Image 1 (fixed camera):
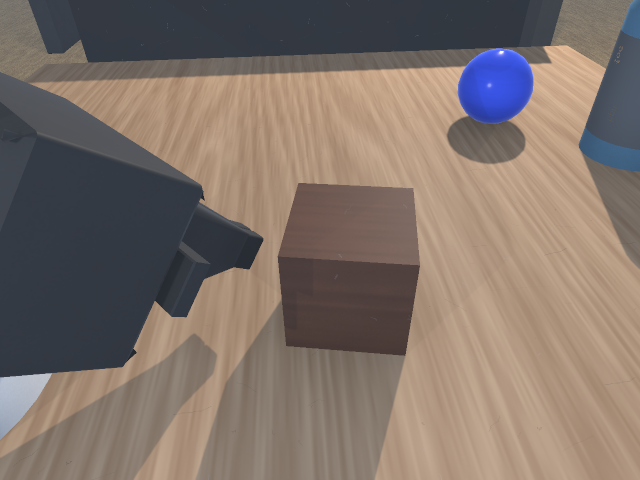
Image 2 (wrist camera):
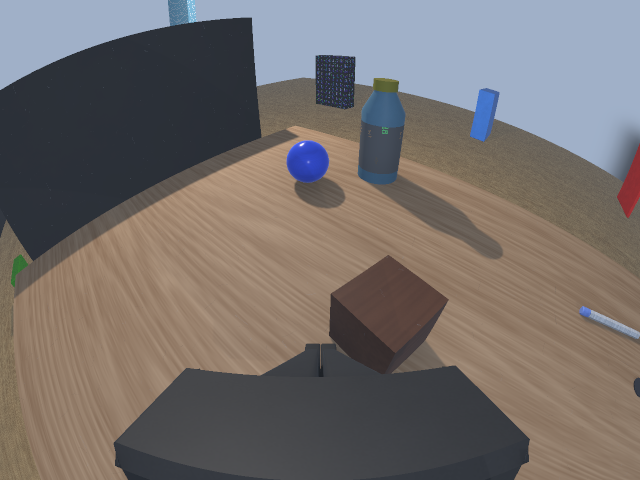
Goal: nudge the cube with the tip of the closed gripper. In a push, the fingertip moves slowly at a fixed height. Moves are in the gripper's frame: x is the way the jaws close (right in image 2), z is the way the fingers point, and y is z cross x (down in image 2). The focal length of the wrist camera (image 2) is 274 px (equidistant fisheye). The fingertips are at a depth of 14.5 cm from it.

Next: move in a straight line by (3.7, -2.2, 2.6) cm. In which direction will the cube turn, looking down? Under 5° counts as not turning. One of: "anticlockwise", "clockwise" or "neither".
clockwise

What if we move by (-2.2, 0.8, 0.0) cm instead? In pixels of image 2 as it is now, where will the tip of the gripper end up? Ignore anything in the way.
(283, 366)

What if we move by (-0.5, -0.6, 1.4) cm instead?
(312, 336)

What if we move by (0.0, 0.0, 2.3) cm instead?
(320, 340)

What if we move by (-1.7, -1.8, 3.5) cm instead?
(294, 308)
